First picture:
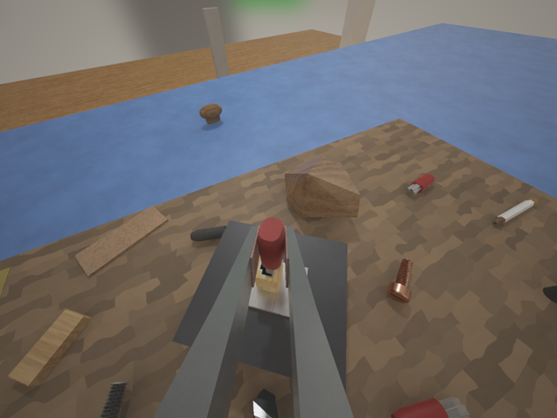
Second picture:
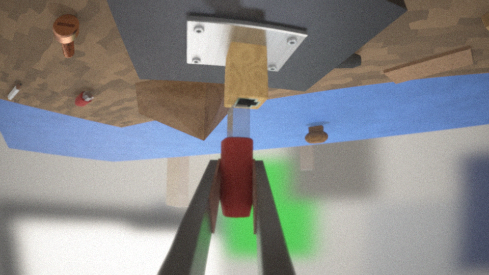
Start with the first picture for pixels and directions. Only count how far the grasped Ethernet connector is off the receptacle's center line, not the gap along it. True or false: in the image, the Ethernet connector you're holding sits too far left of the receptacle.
False
